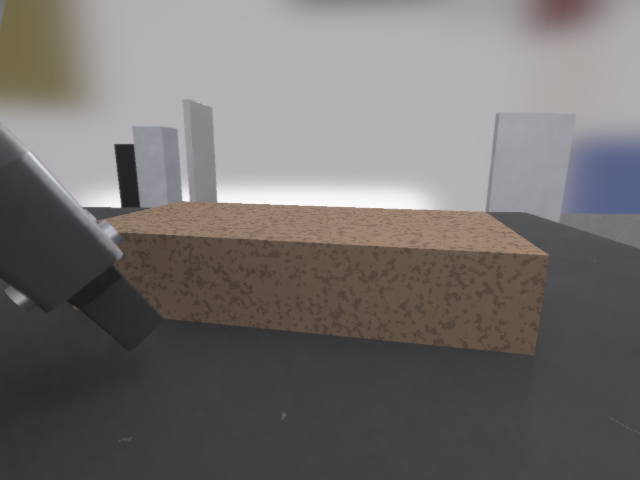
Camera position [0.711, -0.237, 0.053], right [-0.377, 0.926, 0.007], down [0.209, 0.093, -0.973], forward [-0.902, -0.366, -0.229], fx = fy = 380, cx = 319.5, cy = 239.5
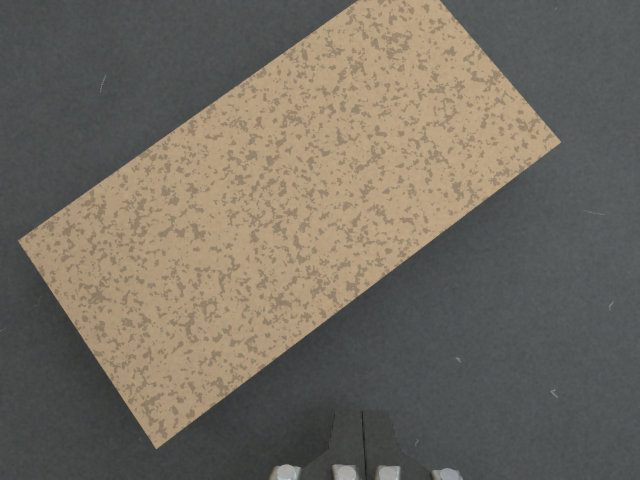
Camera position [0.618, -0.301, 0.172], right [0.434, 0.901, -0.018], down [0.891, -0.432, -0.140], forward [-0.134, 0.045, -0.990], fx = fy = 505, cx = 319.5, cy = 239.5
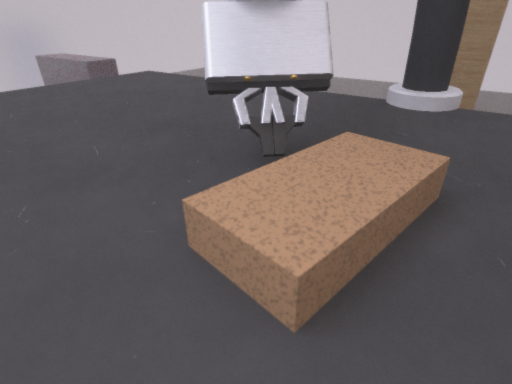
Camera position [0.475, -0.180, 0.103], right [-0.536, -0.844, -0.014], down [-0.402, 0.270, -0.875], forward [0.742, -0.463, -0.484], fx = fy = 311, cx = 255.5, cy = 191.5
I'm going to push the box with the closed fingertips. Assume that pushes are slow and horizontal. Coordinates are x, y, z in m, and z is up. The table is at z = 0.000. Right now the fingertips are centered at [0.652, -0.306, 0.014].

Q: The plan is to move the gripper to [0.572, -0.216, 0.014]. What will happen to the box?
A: It slides, and turns counterclockwise by about 20° (seen from above).

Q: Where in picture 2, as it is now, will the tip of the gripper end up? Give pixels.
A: [500, 71]

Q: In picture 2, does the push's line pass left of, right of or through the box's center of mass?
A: Right of it

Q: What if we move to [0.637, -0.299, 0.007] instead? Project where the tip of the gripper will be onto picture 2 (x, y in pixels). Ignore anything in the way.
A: [360, 363]
